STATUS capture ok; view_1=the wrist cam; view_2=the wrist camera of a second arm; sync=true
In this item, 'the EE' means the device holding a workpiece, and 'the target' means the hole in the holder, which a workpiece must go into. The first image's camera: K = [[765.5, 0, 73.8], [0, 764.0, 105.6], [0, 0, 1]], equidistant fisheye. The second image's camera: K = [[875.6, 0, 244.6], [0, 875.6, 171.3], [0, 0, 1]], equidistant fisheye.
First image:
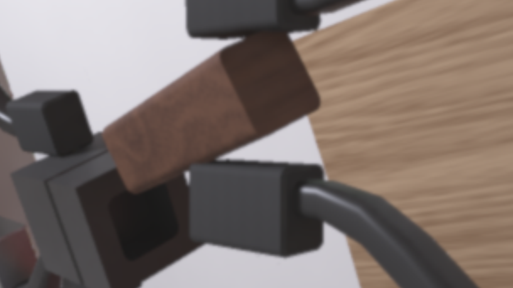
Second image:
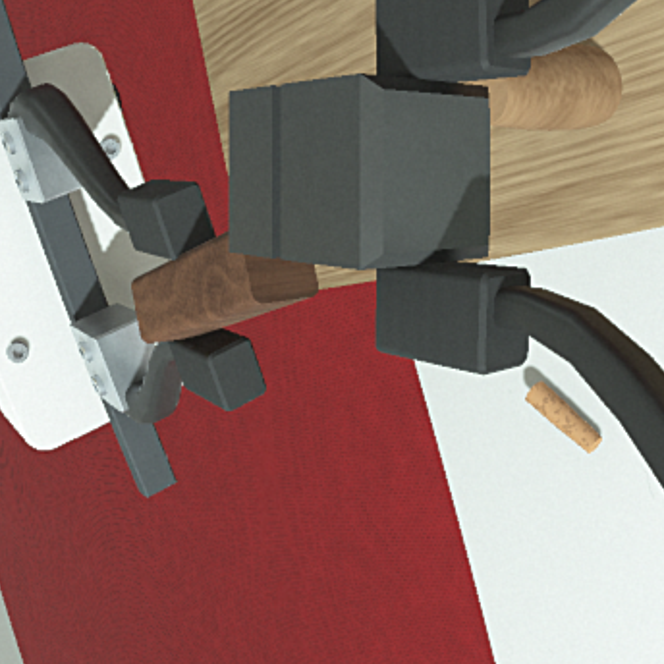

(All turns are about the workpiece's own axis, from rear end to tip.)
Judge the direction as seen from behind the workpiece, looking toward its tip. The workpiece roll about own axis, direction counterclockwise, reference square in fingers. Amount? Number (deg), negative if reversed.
19
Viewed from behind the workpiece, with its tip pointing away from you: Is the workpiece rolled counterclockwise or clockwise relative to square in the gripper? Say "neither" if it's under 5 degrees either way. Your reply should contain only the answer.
Counterclockwise
